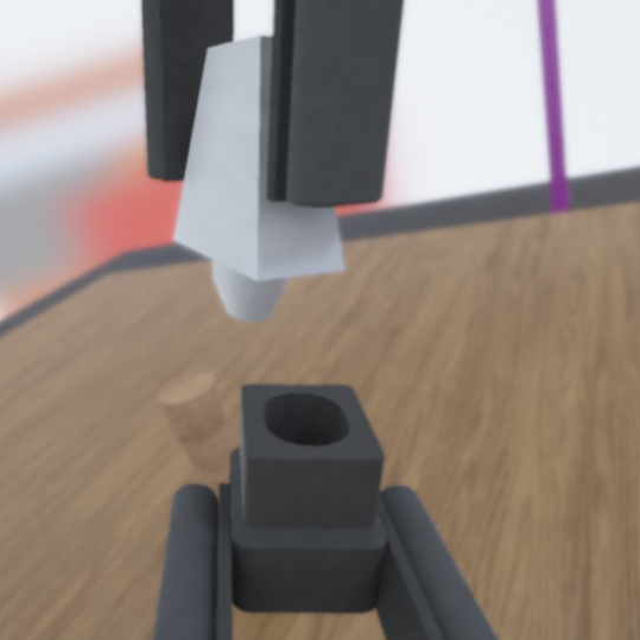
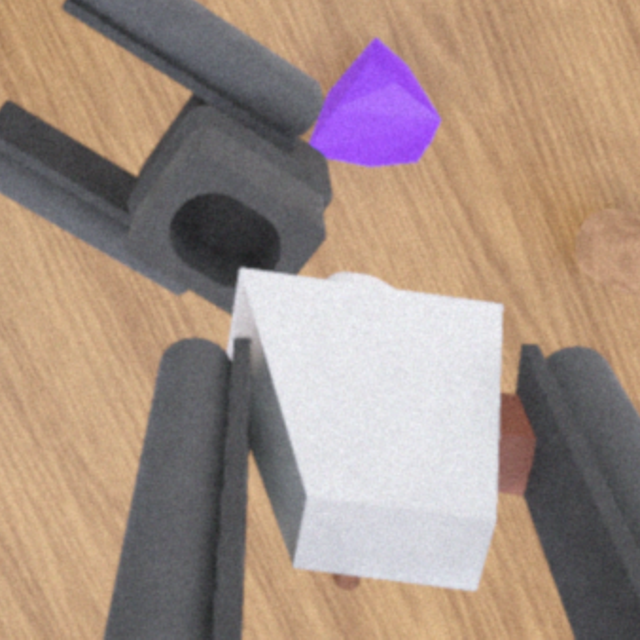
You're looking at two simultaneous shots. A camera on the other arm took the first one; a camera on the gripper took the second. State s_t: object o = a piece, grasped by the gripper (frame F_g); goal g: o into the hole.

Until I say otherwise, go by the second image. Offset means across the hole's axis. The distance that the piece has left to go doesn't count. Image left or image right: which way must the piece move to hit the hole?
Image left
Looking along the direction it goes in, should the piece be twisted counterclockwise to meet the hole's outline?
No.
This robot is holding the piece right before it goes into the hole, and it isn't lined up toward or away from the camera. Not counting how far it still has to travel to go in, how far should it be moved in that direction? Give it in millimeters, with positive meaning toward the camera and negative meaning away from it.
+1.9 mm
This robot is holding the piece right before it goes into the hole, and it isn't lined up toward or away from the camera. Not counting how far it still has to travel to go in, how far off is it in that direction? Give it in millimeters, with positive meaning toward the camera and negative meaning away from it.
-1.9 mm
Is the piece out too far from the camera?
Yes
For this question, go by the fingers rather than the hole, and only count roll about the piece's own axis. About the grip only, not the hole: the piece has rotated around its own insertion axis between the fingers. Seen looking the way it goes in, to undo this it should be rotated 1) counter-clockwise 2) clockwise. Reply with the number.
1
